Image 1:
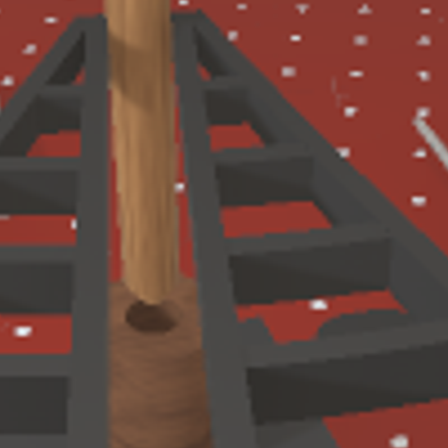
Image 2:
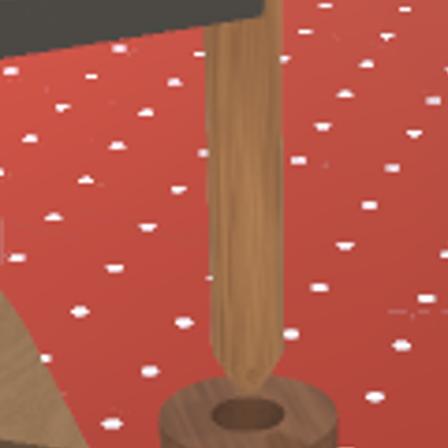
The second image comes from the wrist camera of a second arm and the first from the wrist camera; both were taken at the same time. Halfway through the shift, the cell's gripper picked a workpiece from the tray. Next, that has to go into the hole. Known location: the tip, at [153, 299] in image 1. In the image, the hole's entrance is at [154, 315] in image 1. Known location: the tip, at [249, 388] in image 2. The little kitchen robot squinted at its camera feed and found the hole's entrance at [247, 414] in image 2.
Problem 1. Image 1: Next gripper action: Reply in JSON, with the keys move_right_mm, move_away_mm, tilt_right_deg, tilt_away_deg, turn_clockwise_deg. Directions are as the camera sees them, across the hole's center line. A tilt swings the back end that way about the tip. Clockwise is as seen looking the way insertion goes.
{"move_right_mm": 0.0, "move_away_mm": -0.2, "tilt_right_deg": 0, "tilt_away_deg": 0, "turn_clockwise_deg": 0}
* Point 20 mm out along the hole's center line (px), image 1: [149, 229]
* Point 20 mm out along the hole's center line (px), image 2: [245, 267]
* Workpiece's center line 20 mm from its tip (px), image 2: [246, 239]
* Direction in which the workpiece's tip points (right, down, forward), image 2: [0.06, 0.87, 0.49]
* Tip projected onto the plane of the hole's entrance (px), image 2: [249, 414]
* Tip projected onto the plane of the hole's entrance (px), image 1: [154, 314]
